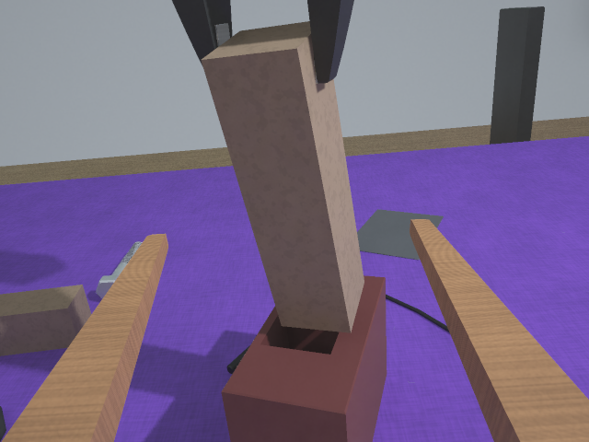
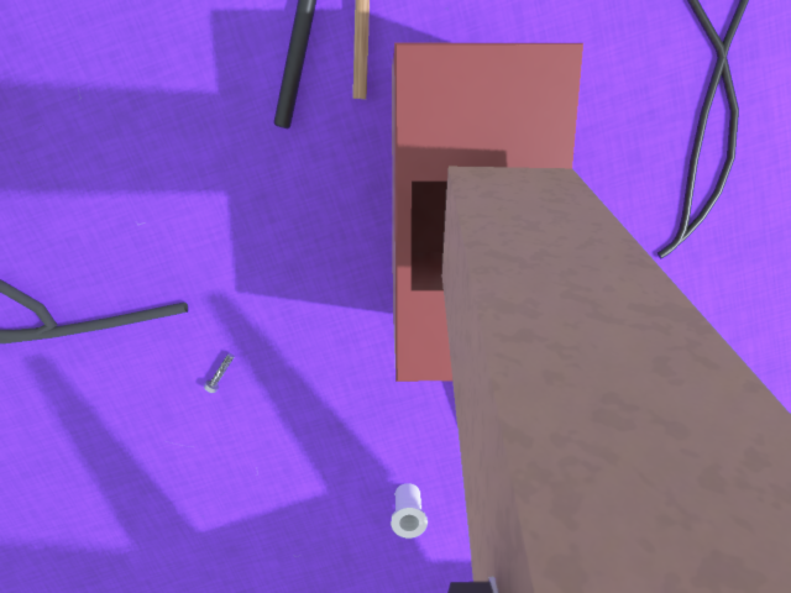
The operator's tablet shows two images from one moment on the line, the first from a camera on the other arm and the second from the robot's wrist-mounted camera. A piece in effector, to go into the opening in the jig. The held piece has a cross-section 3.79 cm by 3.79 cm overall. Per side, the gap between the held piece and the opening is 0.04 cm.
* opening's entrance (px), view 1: (305, 327)
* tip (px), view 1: (324, 303)
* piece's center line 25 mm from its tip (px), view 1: (316, 269)
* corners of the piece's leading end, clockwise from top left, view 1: (301, 278), (364, 282), (350, 333), (281, 326)
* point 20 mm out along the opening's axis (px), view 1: (302, 296)
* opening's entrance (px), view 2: (466, 237)
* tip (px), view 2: (503, 225)
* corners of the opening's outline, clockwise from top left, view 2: (411, 180), (525, 180), (518, 290), (410, 290)
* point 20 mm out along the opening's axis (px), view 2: (475, 249)
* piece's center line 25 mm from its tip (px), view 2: (516, 258)
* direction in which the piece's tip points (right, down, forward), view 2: [0.03, -0.49, 0.87]
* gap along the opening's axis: 12.8 mm
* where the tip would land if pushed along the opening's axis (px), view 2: (496, 218)
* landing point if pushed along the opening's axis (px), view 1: (325, 322)
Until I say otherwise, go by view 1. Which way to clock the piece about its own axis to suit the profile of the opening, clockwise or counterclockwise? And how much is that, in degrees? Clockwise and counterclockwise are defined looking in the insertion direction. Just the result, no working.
1° counterclockwise
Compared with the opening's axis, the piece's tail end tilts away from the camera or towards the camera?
towards
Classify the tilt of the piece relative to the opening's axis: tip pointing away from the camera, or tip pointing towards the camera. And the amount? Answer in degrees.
11° away
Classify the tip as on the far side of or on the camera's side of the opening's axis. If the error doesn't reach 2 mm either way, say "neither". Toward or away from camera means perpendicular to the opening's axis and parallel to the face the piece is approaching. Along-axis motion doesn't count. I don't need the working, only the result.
far side
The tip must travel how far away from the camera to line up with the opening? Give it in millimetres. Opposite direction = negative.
-2.8
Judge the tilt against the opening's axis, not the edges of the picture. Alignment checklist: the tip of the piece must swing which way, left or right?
left
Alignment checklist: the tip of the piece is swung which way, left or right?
right
